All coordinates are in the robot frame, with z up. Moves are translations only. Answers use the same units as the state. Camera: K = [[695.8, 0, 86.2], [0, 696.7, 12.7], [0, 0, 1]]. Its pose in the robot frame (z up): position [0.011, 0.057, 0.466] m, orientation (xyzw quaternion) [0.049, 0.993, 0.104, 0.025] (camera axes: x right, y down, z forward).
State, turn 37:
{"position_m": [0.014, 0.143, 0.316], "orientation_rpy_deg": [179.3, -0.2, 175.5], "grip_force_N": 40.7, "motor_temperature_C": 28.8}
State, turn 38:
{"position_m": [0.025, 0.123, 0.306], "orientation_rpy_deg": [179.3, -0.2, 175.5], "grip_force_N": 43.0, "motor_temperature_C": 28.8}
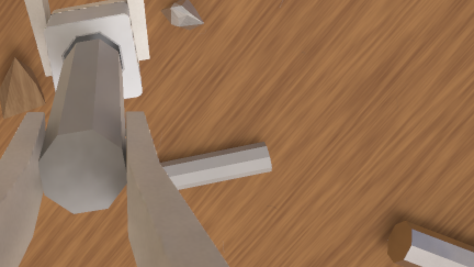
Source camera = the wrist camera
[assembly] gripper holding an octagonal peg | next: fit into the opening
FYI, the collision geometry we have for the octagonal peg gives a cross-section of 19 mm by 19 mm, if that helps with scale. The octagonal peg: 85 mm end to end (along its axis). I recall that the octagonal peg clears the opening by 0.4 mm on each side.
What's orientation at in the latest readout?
[179.3, -0.2, 175.5]

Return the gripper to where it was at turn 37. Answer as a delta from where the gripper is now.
[-0.011, 0.020, 0.010]

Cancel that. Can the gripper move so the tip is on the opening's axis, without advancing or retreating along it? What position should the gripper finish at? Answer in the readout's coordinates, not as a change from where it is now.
[0.025, 0.123, 0.306]
